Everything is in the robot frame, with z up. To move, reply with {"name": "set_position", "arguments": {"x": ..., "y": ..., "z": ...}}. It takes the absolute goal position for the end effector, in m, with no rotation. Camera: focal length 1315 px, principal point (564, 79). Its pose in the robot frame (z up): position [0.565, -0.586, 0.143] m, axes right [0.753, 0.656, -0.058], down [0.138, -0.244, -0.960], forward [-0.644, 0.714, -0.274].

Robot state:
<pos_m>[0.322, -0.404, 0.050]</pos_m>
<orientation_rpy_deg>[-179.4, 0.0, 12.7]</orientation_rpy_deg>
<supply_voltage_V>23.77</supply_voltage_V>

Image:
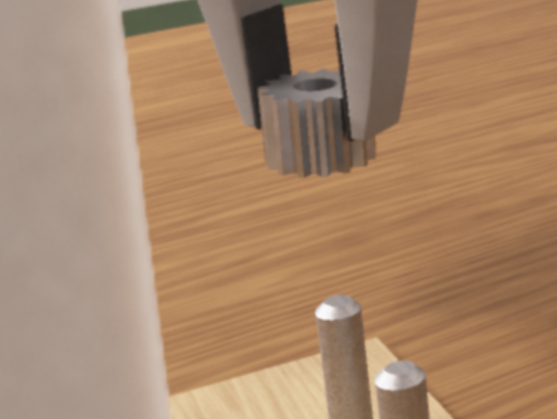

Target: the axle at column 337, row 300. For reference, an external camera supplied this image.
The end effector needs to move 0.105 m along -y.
{"name": "set_position", "arguments": {"x": 0.322, "y": -0.509, "z": 0.050}}
